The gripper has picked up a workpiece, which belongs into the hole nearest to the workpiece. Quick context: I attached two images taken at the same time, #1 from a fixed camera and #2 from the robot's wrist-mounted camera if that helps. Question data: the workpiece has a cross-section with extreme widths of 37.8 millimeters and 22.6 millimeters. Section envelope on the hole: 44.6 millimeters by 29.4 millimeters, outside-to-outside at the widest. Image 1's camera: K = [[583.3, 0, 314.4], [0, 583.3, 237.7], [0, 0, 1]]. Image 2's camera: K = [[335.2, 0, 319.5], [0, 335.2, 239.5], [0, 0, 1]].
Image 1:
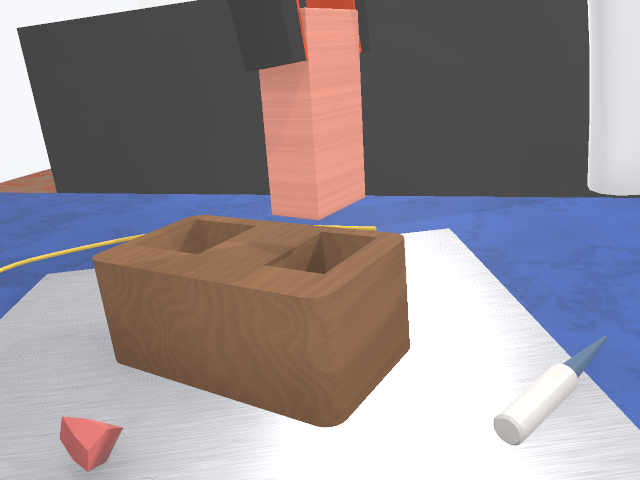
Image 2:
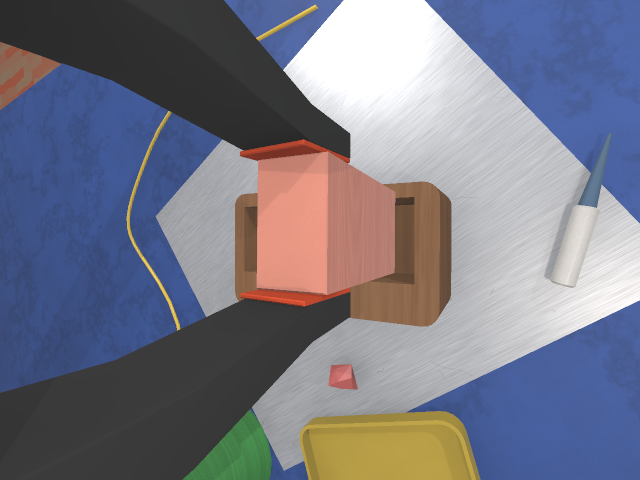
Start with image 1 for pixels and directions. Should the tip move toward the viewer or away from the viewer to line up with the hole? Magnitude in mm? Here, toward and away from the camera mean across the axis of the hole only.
5 mm toward
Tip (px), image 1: x=320, y=206
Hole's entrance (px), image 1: x=322, y=250
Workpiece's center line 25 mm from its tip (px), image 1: x=316, y=147
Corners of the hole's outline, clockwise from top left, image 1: x=263, y=265, x=321, y=231, x=377, y=237, x=324, y=274
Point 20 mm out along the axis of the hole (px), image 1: x=318, y=205
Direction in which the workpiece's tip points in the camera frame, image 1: [0.07, 0.95, 0.30]
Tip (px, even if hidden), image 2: x=371, y=232
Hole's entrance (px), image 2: x=386, y=240
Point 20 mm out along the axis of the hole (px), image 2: x=374, y=241
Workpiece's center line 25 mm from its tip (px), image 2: x=354, y=230
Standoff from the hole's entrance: 18 mm
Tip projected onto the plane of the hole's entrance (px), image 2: x=382, y=232
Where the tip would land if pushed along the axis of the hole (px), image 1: x=324, y=247
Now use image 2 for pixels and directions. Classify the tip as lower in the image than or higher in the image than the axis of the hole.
Higher
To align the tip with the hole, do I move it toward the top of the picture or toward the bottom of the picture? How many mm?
4 mm down
